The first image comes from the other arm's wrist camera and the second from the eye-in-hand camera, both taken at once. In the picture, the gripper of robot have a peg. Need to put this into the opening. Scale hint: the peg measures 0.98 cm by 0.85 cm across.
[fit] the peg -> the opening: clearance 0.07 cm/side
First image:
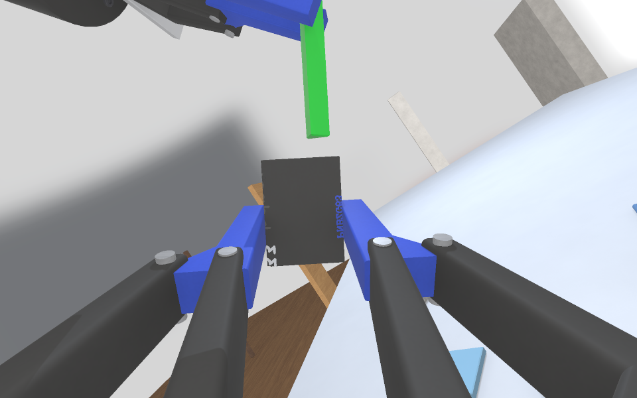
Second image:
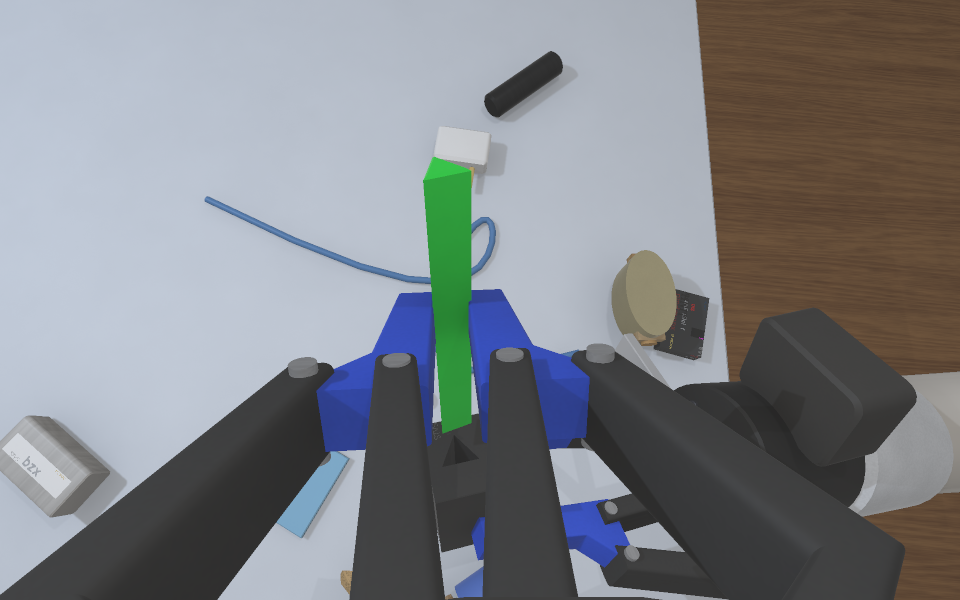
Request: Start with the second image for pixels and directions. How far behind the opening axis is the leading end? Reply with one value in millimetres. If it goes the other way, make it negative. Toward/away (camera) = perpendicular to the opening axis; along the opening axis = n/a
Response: 5.8

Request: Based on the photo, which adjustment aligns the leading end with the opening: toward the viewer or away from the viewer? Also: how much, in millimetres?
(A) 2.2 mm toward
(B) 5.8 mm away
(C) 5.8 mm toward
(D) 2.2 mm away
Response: C

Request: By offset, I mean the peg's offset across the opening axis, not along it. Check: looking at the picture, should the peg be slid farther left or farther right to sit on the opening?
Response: Farther right

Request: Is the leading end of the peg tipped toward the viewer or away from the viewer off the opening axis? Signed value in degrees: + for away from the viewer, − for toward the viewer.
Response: 0

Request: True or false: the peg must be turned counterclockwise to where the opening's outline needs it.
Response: False

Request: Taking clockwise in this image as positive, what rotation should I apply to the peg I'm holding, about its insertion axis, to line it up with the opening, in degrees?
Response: +9°
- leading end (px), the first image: [315, 137]
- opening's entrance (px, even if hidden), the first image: [302, 160]
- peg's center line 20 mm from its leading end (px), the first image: [312, 85]
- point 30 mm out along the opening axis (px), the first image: [297, 82]
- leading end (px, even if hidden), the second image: [453, 422]
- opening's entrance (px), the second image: [458, 453]
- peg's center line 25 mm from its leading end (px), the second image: [451, 371]
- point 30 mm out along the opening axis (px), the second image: [455, 396]
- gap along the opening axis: 8.9 mm
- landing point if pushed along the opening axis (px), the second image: [454, 437]
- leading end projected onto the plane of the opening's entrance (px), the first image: [317, 159]
